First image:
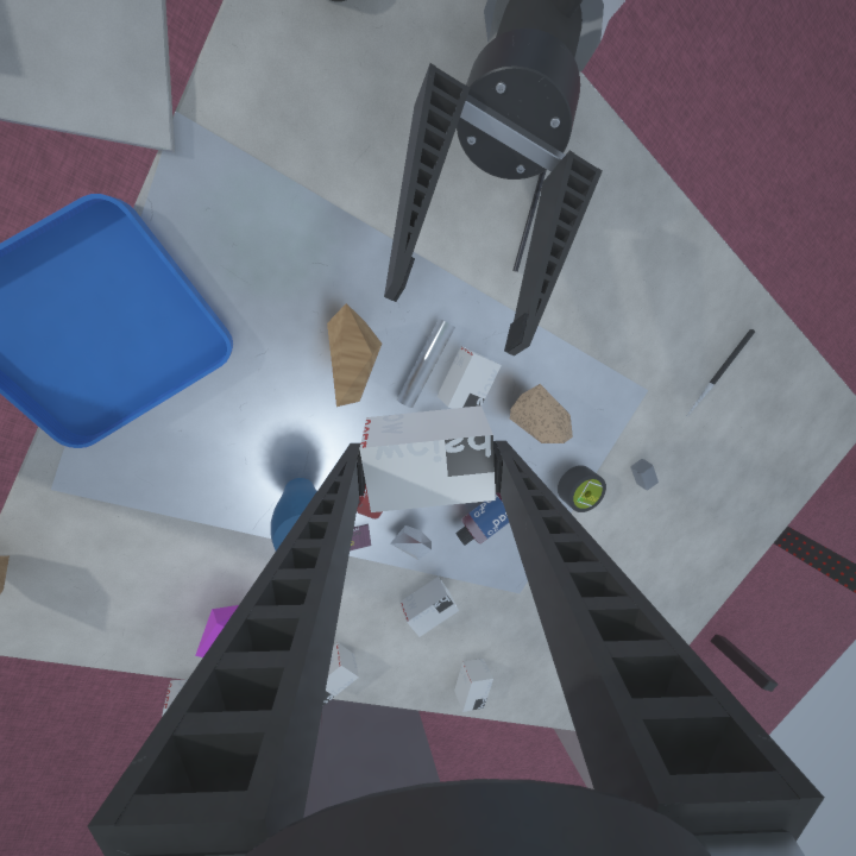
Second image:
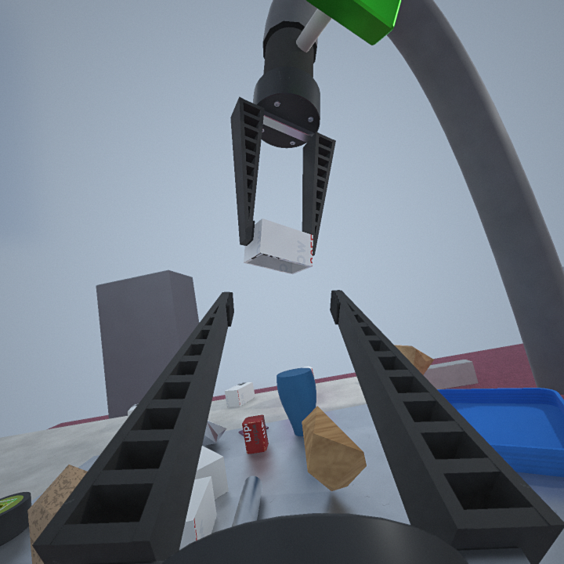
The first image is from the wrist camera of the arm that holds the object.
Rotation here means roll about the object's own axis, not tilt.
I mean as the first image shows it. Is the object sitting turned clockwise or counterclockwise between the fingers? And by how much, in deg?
counterclockwise, 5°

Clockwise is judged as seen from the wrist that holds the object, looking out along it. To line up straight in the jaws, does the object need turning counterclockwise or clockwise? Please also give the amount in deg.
clockwise, 5°
